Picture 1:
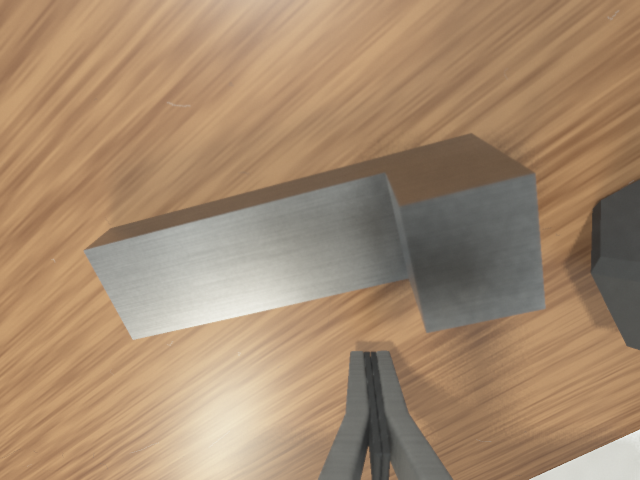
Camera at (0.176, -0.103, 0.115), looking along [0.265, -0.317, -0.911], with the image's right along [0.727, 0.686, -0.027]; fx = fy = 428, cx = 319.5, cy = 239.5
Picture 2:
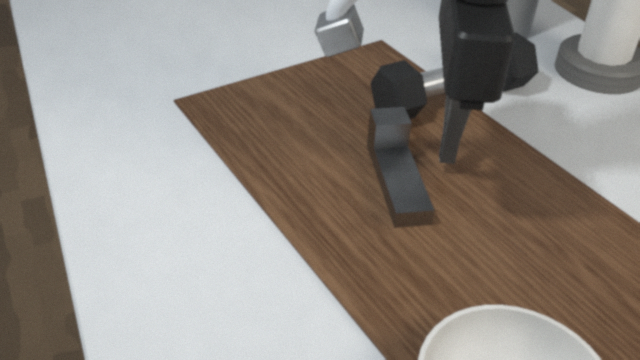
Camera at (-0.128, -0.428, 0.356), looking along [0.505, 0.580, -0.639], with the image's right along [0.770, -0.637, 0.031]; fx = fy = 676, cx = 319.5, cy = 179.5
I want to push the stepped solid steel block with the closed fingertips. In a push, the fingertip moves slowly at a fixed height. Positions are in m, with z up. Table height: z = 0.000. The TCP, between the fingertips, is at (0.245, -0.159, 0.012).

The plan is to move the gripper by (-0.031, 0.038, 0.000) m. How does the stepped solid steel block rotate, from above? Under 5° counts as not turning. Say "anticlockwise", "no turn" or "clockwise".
anticlockwise

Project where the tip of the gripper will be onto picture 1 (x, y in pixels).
(392, 214)

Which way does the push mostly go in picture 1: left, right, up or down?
up

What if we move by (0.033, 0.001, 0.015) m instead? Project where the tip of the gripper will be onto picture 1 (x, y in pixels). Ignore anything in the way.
(454, 462)

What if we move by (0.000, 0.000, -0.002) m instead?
(368, 363)
